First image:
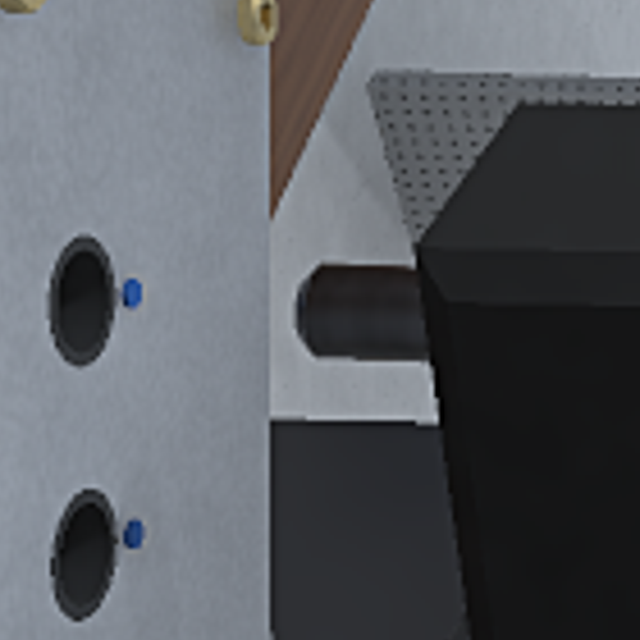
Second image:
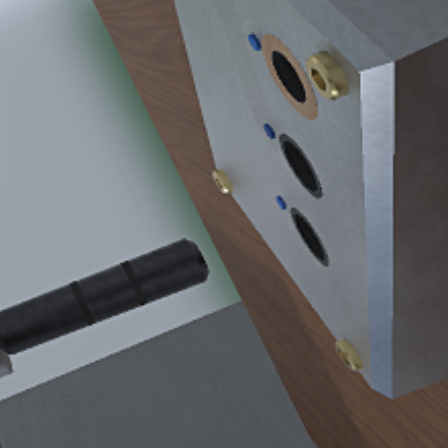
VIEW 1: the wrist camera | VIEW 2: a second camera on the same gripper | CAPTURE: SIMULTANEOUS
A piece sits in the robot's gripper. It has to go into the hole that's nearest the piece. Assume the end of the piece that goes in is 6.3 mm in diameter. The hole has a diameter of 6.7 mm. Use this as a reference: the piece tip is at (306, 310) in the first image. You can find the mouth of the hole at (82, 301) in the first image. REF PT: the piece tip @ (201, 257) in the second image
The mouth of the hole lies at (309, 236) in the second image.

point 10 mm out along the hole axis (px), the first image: (241, 305)
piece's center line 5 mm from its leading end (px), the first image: (384, 313)
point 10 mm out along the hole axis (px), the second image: (235, 268)
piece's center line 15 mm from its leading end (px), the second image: (96, 297)
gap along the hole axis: 13 mm
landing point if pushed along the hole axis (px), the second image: (295, 216)
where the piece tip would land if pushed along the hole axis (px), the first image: (106, 305)
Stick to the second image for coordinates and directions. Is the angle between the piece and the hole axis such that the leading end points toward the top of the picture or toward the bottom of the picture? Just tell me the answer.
down
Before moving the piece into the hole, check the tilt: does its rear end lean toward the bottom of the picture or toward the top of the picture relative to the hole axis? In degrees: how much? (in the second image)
2° up
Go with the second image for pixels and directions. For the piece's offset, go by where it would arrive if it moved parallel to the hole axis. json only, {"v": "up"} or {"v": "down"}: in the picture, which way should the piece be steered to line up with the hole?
{"v": "down"}
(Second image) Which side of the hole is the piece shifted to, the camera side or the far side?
The far side, 1 mm.
